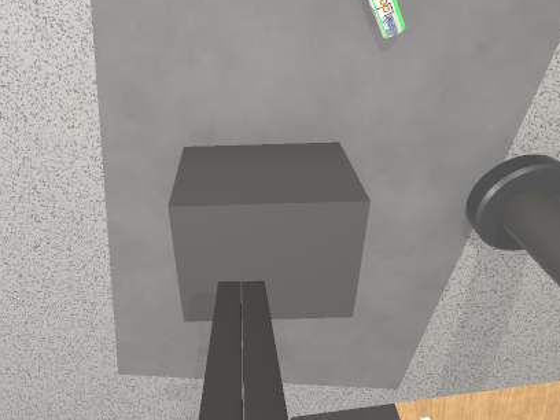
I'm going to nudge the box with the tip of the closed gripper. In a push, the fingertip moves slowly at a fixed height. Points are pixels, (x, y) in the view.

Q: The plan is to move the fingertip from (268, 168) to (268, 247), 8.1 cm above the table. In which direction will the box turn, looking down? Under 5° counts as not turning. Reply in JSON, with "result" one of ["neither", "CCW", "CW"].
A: {"result": "neither"}
